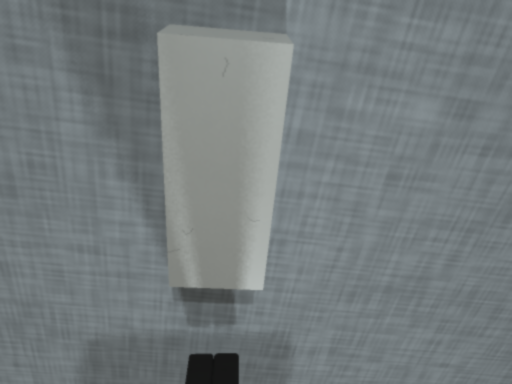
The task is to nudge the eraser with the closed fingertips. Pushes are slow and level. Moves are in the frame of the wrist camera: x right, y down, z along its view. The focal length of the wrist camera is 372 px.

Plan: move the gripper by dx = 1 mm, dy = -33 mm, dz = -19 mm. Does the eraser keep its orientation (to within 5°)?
Yes
